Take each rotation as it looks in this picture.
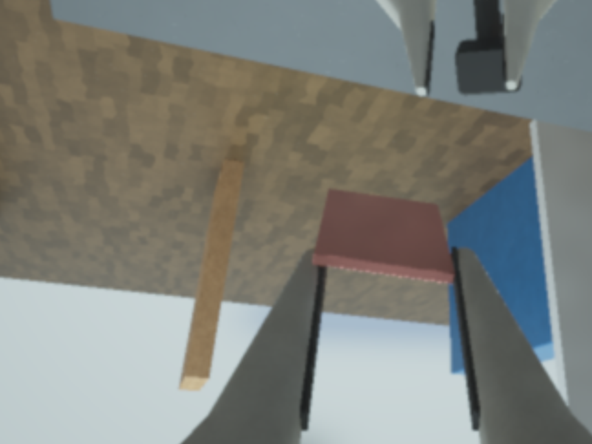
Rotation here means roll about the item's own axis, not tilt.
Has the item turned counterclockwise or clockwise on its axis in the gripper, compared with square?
Clockwise
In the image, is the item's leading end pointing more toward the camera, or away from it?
Away
